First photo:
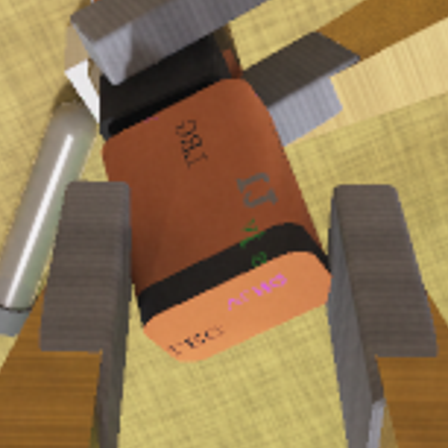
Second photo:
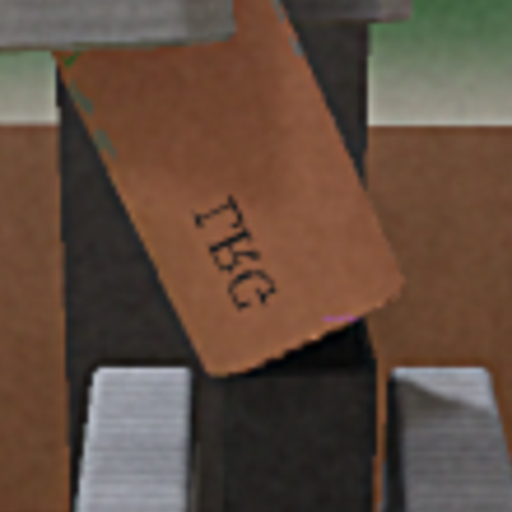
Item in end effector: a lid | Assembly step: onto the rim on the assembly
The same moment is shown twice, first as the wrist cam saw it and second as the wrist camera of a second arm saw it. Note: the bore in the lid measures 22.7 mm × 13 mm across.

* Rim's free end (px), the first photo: [171, 128]
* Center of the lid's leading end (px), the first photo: [187, 135]
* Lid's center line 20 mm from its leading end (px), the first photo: [218, 234]
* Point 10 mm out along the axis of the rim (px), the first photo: [175, 156]
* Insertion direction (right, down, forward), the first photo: [-0.06, -0.43, 0.90]
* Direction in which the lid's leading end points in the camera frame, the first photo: [-0.23, -0.72, 0.65]
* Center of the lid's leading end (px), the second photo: [290, 297]
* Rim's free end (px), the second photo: [294, 332]
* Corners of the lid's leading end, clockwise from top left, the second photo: [188, 299], [356, 220], [414, 294], [211, 389]
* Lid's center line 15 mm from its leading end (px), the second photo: [214, 134]
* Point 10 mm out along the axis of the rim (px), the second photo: [296, 217]
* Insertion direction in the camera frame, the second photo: [0.00, 0.96, 0.28]
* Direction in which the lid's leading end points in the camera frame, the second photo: [0.42, 0.87, 0.26]
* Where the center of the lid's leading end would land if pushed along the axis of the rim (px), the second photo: [290, 340]
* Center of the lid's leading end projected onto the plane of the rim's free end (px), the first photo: [185, 125]
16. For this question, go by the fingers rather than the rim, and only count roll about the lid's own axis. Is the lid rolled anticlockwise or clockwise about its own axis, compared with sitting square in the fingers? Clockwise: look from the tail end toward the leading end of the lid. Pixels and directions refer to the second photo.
Anticlockwise
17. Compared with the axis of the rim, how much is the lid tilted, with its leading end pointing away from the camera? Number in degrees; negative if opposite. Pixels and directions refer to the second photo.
1
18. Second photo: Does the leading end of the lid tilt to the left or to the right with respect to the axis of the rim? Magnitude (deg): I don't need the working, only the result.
24 degrees right
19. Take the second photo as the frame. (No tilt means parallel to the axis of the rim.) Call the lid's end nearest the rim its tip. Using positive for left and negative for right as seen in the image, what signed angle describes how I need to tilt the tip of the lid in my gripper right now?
24°
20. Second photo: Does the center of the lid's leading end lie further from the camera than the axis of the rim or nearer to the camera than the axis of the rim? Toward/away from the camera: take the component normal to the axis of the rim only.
Nearer
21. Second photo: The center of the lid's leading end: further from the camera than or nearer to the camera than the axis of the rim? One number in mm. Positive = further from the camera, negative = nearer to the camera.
-2.3
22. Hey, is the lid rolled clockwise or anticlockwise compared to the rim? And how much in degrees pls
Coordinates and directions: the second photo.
6 degrees anticlockwise
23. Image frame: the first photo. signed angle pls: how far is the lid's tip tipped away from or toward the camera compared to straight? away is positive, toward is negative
-23°
